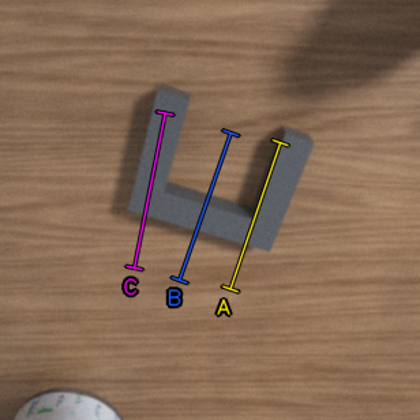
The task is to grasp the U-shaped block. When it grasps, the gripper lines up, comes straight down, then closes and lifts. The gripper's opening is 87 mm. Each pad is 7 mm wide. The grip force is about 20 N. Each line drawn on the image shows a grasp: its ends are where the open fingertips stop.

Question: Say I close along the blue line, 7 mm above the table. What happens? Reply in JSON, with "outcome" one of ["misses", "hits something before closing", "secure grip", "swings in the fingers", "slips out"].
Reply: {"outcome": "secure grip"}
